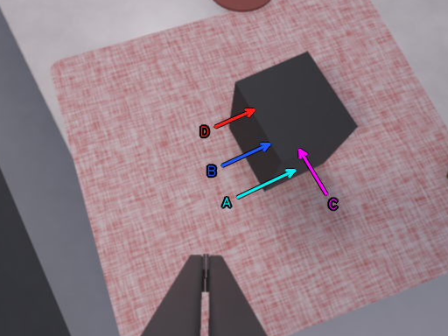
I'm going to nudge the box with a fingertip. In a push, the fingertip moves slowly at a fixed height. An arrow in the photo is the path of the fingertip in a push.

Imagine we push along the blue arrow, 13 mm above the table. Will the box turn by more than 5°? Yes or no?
No

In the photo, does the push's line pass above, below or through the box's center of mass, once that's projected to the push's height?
Through it

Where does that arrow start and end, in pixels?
From [222, 165] to [269, 144]
